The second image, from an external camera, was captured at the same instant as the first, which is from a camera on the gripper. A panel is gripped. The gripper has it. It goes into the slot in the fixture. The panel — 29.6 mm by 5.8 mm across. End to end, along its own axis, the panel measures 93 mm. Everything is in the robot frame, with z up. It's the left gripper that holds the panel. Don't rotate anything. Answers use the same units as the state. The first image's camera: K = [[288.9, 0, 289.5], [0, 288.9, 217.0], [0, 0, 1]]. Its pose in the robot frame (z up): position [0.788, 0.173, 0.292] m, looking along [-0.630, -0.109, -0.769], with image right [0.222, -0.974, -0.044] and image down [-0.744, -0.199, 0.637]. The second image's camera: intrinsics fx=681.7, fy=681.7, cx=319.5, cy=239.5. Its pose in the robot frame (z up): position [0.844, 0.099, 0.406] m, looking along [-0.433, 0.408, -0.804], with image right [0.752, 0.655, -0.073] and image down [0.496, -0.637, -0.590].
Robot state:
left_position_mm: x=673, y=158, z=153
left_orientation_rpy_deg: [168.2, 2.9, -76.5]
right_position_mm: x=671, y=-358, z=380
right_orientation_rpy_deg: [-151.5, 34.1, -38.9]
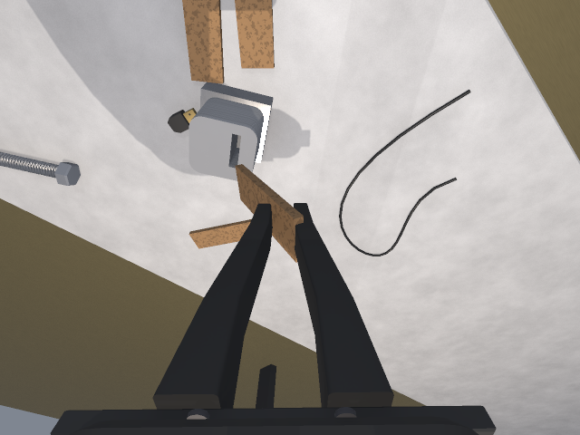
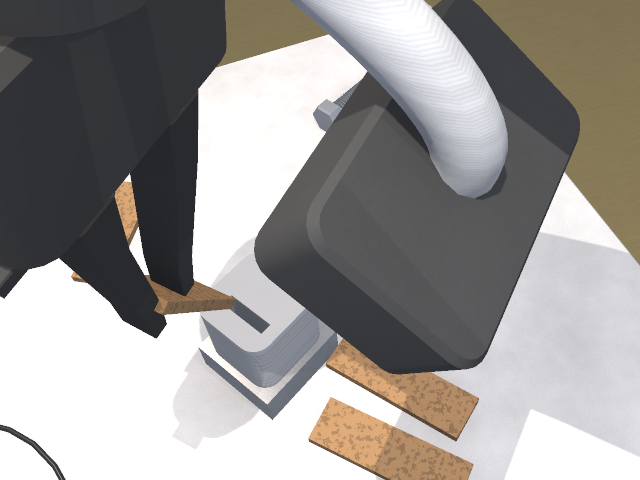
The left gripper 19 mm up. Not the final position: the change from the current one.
x=0, y=0, z=19
